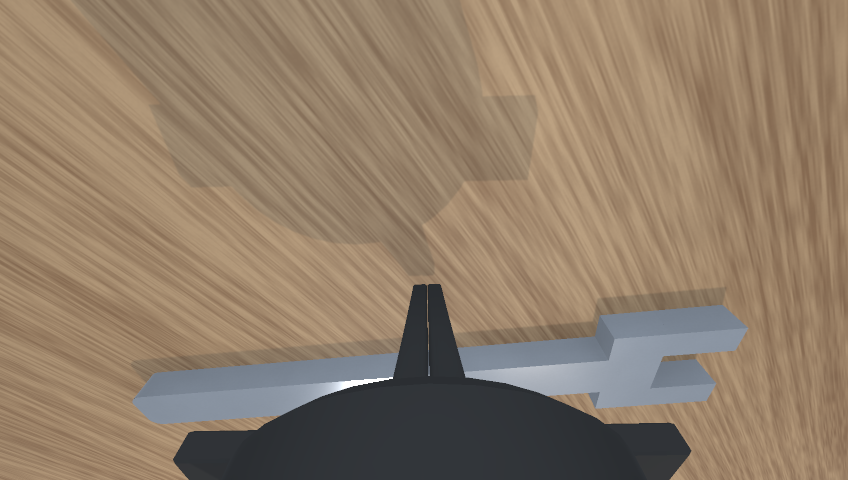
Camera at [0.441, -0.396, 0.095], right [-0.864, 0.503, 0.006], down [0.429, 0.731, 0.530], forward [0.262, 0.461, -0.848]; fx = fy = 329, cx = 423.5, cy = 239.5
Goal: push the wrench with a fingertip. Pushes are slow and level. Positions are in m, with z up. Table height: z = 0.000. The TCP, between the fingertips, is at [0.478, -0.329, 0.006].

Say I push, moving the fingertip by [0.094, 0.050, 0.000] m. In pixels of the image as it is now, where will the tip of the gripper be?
[313, 429]

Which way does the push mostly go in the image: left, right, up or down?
down

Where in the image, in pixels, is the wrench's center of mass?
[444, 376]

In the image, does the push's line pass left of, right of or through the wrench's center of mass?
Left of it

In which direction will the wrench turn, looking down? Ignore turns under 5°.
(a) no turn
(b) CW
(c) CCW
c

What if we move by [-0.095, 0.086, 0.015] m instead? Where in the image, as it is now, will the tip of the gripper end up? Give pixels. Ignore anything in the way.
[778, 373]

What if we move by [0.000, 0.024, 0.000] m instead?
[457, 331]
